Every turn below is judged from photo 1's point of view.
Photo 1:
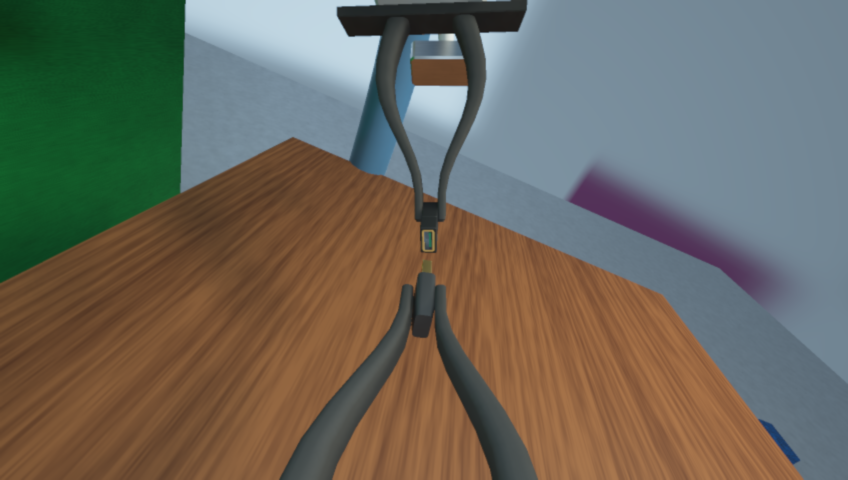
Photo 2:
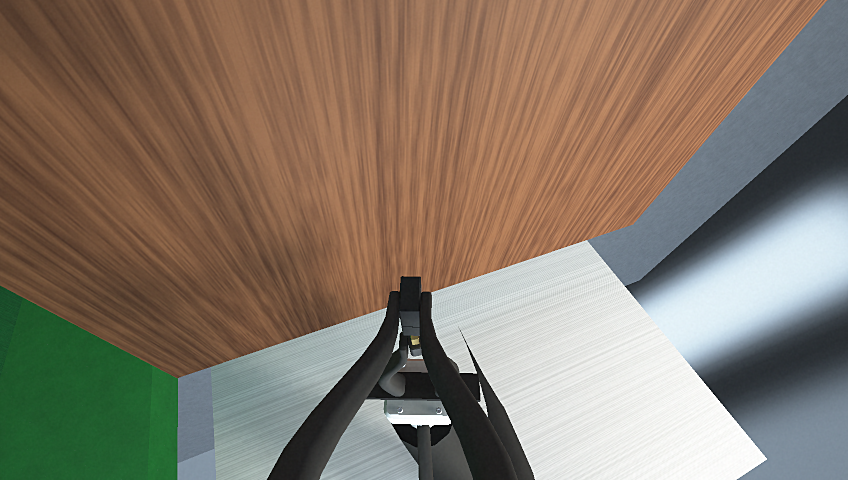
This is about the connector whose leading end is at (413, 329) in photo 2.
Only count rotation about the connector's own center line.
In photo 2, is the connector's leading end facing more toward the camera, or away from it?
toward

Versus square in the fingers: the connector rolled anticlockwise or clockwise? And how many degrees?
10° clockwise

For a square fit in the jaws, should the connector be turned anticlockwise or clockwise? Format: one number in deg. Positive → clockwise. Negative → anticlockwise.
-10
